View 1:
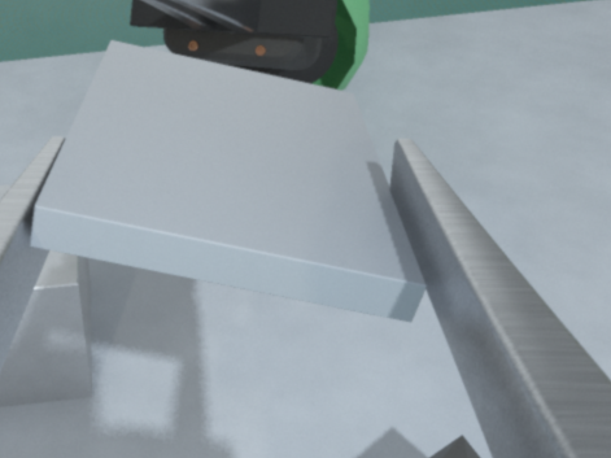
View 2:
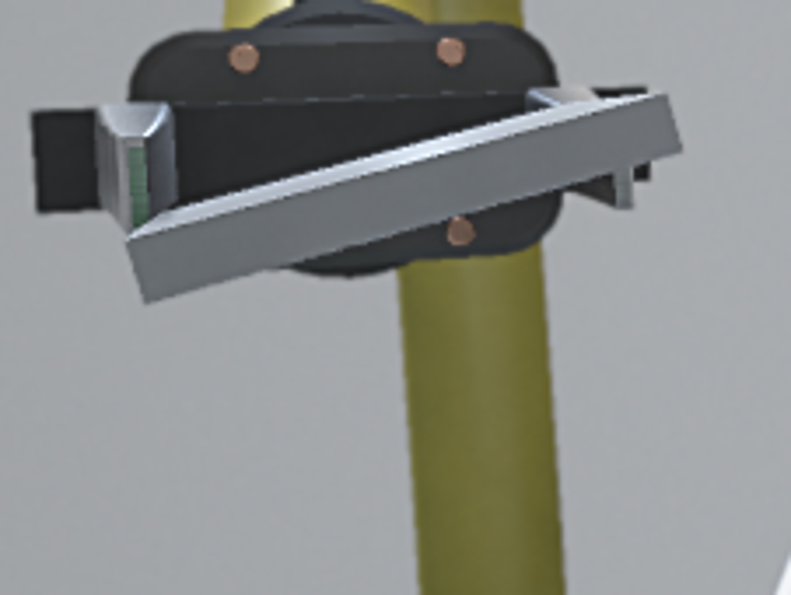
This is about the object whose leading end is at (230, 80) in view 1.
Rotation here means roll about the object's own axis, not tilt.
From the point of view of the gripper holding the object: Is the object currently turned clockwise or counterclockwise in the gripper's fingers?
clockwise
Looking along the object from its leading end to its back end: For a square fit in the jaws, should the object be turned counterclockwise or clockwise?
clockwise
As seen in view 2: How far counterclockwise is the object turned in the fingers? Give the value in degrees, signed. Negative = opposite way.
+13
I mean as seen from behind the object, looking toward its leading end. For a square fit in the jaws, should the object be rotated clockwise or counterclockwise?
counterclockwise
